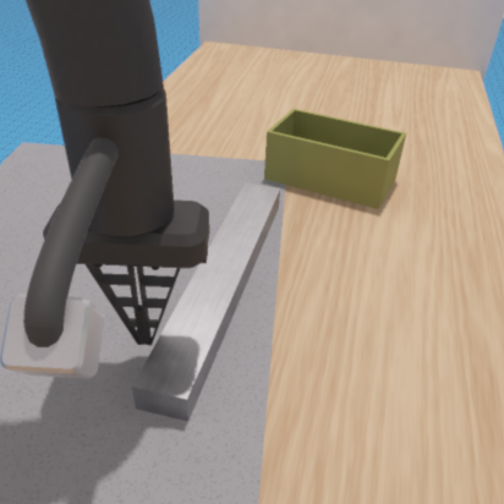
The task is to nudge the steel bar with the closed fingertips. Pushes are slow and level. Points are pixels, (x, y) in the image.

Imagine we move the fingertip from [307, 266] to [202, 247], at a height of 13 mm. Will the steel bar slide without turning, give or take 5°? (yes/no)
no
